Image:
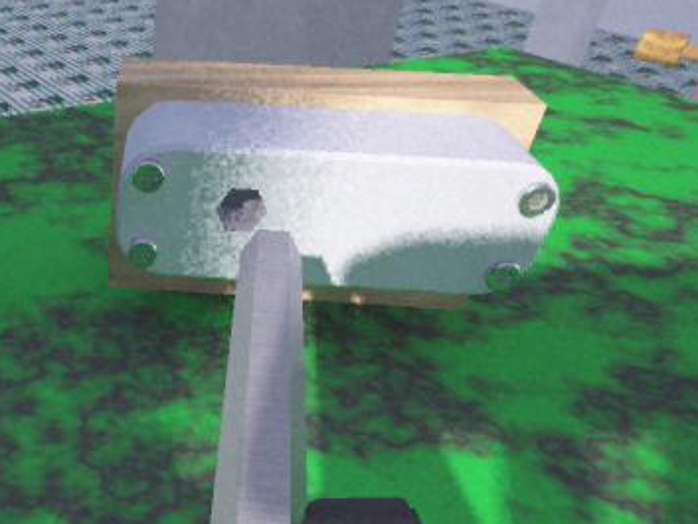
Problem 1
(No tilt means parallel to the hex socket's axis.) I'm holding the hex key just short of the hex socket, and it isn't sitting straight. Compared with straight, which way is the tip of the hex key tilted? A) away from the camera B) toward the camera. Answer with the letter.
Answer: A

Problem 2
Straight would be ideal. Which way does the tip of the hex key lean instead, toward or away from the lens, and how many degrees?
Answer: Away from the lens, 2°

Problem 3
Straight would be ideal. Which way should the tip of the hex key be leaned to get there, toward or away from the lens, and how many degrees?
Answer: Toward the lens, 2°

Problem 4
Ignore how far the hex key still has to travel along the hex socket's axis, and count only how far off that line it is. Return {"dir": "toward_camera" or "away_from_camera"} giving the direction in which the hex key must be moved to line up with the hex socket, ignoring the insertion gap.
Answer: {"dir": "away_from_camera"}

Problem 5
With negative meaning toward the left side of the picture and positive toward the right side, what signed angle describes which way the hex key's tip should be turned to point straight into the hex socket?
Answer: -6°

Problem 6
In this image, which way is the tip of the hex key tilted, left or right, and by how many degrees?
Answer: Right, 6 degrees

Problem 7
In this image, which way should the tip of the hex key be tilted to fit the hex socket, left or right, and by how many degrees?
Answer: Left, 6 degrees

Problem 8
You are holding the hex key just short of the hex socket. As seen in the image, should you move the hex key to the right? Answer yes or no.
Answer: No

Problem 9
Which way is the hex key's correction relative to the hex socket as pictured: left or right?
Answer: Left
